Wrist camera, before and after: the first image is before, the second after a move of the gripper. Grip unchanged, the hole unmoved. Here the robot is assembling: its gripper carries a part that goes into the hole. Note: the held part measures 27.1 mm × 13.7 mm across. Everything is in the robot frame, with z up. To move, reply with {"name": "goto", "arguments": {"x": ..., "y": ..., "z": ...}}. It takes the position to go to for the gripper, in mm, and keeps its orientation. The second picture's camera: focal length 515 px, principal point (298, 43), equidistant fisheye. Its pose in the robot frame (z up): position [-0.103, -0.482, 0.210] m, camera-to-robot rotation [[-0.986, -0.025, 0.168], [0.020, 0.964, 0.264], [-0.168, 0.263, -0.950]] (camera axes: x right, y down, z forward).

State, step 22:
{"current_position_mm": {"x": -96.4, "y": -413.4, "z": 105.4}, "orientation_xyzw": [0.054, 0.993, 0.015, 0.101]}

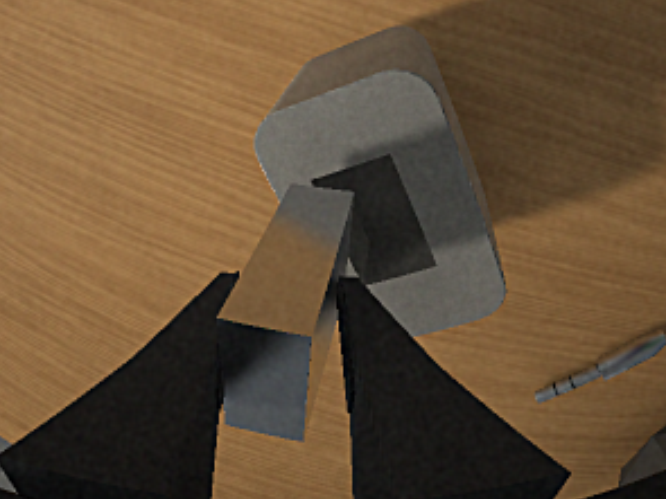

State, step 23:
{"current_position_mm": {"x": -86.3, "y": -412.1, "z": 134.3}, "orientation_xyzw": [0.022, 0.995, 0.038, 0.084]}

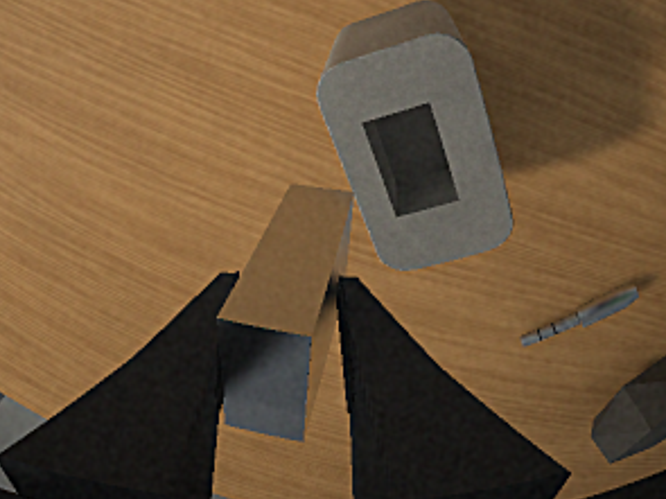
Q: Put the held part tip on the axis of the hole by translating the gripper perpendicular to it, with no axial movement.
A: {"name": "goto", "arguments": {"x": -108.0, "y": -412.6, "z": 134.3}}
